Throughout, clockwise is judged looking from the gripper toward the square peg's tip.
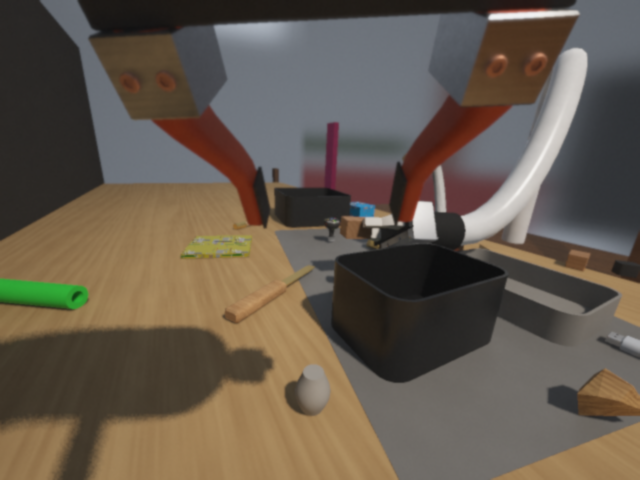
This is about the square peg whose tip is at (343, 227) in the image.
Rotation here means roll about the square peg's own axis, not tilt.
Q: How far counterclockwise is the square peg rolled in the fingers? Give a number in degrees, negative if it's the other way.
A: 31
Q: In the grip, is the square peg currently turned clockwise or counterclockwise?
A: counterclockwise
